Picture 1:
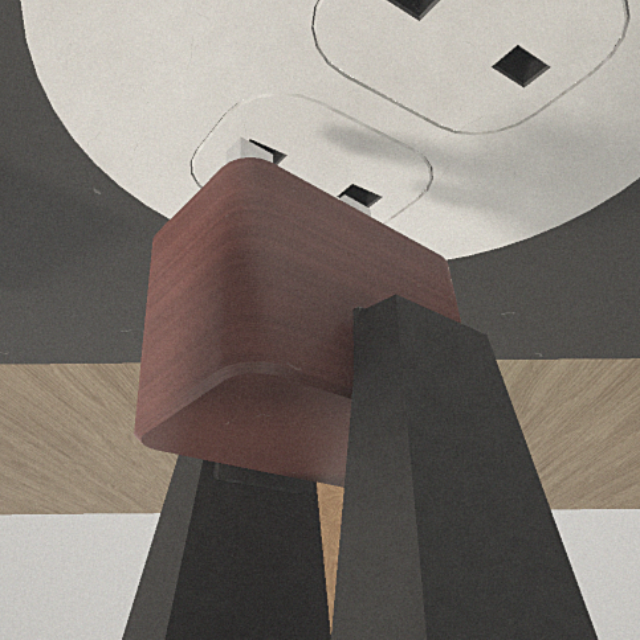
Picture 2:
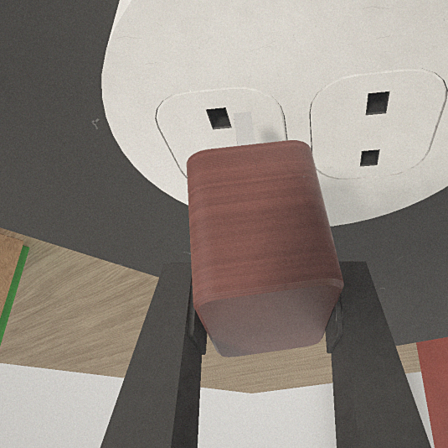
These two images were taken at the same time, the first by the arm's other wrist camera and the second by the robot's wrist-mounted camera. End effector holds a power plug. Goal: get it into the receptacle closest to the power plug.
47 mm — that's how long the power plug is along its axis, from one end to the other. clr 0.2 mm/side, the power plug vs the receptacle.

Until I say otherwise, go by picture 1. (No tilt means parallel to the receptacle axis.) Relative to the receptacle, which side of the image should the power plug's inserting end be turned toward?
Right
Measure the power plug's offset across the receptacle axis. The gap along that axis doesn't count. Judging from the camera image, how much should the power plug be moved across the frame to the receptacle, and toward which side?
1.9 mm toward the right
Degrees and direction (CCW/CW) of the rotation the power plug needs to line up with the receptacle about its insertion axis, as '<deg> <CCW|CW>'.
7 CCW
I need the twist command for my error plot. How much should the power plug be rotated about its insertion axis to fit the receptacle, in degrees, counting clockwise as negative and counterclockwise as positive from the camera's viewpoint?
7°
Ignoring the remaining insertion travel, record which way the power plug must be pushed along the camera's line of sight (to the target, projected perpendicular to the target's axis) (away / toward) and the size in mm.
Away, 8.7 mm
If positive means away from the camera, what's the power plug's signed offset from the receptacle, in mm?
-8.7 mm
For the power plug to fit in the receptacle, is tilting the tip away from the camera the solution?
No
